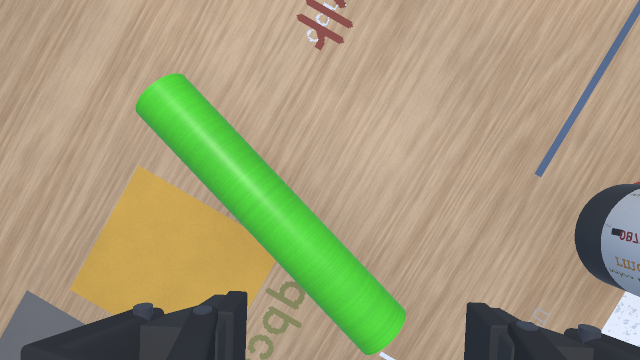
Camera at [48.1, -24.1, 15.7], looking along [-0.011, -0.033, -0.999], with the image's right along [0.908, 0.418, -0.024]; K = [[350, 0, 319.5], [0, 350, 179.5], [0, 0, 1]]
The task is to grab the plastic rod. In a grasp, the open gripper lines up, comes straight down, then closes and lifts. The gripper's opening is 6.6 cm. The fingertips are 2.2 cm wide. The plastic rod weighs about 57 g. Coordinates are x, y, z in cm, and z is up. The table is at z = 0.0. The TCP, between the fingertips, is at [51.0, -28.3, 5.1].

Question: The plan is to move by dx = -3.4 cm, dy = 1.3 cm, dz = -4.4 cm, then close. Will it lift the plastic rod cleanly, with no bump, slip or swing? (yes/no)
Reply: yes
